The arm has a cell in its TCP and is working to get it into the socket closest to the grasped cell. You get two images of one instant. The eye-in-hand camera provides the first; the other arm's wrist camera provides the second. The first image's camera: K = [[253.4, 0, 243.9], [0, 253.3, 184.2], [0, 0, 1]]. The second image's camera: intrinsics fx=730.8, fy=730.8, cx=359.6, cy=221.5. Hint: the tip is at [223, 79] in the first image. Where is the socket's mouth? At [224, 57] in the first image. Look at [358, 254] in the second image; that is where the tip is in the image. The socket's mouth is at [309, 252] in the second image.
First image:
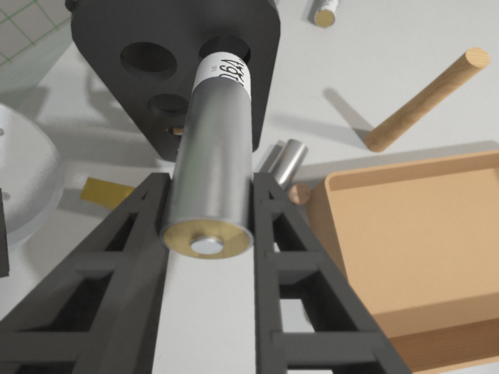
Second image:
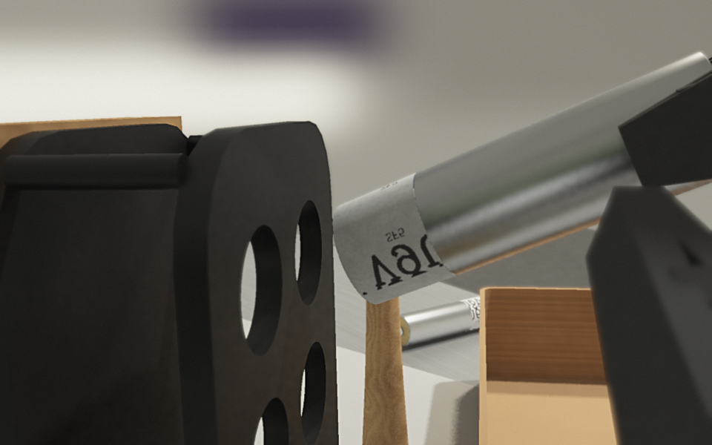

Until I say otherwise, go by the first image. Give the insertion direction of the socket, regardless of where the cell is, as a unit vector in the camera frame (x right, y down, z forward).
[-0.13, -0.95, 0.27]

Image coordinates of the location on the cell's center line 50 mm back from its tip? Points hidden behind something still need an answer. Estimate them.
[214, 174]

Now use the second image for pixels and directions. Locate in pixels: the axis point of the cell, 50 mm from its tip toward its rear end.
[606, 156]

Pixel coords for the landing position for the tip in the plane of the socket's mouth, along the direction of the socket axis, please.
[307, 253]

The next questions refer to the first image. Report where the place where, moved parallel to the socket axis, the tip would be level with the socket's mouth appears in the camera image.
[220, 57]

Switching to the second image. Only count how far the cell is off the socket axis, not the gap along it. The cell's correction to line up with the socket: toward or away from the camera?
Away

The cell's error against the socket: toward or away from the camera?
Toward

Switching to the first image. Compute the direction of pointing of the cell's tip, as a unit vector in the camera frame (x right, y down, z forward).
[0.00, -0.78, 0.63]

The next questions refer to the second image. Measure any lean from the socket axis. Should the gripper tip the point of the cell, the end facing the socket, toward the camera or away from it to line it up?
Toward the camera

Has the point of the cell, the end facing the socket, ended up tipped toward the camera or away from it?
Away from it

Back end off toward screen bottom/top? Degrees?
Toward screen top, 21°

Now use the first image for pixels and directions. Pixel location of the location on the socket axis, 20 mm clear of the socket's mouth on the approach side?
[230, 99]

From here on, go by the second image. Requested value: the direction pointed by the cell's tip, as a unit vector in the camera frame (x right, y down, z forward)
[-0.86, 0.36, 0.35]
